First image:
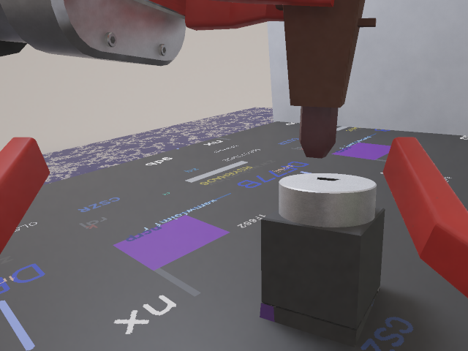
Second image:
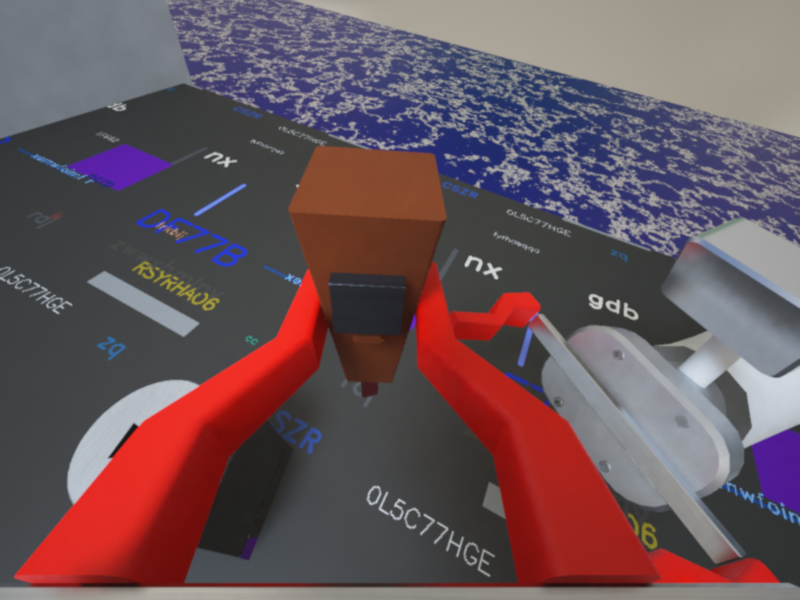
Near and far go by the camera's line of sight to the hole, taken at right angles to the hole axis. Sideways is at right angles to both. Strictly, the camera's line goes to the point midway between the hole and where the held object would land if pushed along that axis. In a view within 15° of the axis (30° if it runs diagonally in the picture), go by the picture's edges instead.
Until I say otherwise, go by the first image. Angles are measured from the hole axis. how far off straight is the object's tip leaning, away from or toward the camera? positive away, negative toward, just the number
+6°
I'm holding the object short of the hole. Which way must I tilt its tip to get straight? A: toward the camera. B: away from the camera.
A
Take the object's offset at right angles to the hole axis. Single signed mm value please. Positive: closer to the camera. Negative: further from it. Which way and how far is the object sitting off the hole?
111.9
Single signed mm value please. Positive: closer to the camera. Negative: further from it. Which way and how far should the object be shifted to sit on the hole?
-111.9
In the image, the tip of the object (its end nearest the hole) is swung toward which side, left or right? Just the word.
left
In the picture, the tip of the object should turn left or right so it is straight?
right
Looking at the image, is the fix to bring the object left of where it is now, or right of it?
The fix is to bring it right.
